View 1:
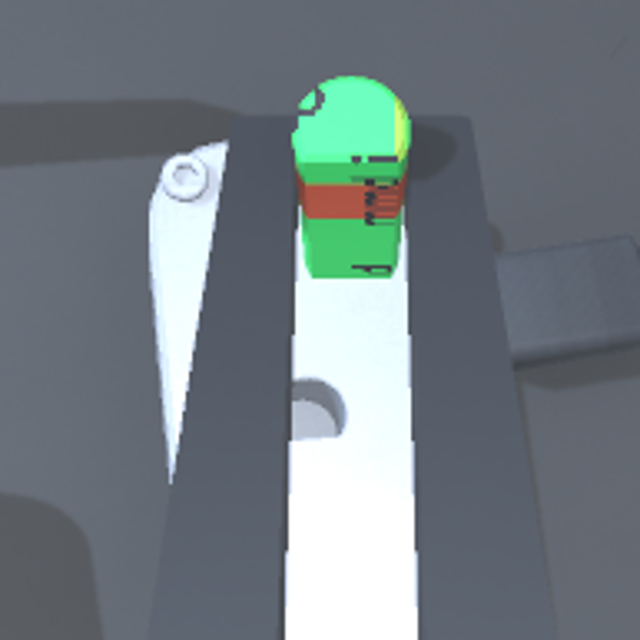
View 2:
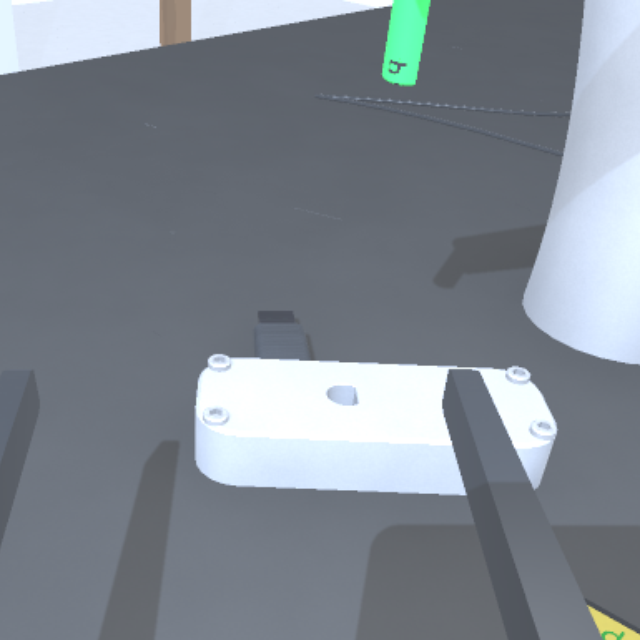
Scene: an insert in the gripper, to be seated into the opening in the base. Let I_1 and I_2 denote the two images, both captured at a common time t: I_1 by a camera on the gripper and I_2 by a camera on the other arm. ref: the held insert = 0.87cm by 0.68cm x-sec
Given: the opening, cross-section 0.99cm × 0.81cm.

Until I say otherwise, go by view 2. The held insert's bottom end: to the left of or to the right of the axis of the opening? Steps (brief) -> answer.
Bottom at [402, 78], opening at [345, 394]
Gap along the axis ≈ 82.1 mm
Pushed straight in, it lands at [355, 400]
Its miss has a component of 10.6 px right
Scale that way ≈ 3.78 px/mm
Offset = 10.6 / 3.78 = 2.8 mm
Answer: right

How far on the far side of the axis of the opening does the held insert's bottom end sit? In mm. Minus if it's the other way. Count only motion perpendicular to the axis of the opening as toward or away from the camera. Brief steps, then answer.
View 2: bottom at [402, 78], opening at [345, 394]
View 1: bottom at [351, 253], opening at [309, 414]
Let g be the gap along the axis, d the offset away from view 2's camera, and s the offset to the right in view 2
s ≈ 2.8 mm
In view 2 it looks 66.4 mm out along the axis: 0.83 g + 0.56 d = 66.4
In view 1 it looks -1.4 mm across the axis (right is positive): 0.96 d + 0.28 s = -1.4
Solving: g = 81.5 mm, d = -2.3 mm
Answer: -2.3

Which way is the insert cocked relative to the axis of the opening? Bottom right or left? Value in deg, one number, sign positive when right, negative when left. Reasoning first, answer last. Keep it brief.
Bottom at [402, 78]
10 mm back along its center line: [411, 28]
If it were straight, that would be at [410, 27]
The difference has a component of 1.1 px right
At about 5.06 px/mm, that's 1.1 / 5.06 = 0.2 mm
Its tail end leans asin(0.2 / 10) = 1° that way, so its bottom points left
Answer: -1

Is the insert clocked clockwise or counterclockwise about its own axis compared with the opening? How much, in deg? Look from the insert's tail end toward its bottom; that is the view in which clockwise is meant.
clockwise, 7 degrees

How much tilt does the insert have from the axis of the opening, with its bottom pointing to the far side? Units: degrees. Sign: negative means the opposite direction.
6

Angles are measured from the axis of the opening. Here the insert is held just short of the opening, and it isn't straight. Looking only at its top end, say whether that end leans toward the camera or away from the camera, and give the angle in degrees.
Toward the camera, 6°
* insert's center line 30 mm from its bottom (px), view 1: [351, 143]
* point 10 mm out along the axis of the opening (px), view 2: [349, 362]
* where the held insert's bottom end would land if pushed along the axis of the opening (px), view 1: [290, 433]

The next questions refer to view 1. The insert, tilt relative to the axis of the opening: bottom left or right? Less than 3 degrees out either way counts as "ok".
right

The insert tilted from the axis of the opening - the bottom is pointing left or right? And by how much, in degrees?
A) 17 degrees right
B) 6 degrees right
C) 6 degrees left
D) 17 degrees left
B

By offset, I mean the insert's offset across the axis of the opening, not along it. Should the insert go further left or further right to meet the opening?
right

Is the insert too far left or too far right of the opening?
left
